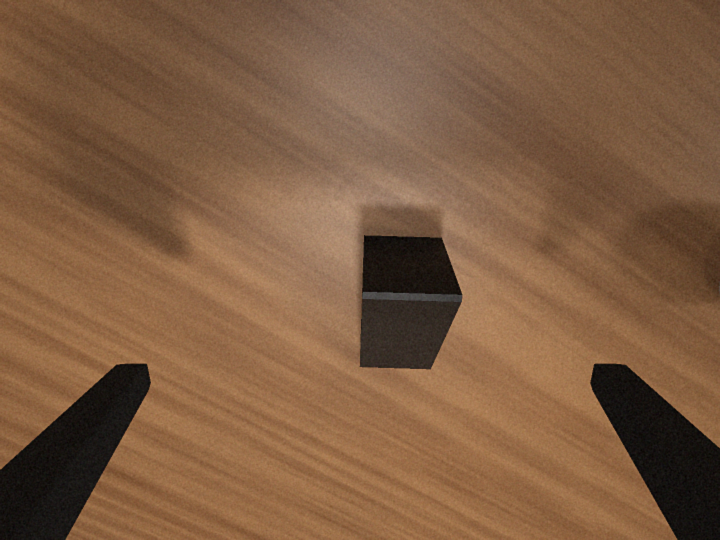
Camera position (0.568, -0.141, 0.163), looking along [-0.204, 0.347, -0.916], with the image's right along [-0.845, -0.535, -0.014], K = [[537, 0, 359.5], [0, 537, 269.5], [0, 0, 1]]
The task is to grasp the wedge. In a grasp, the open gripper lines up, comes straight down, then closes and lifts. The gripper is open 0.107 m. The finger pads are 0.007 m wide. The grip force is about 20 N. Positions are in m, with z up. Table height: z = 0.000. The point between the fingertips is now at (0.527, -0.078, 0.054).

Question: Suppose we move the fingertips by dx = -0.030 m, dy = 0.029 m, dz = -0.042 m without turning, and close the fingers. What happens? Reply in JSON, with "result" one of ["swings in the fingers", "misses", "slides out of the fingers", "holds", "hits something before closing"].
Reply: {"result": "misses"}
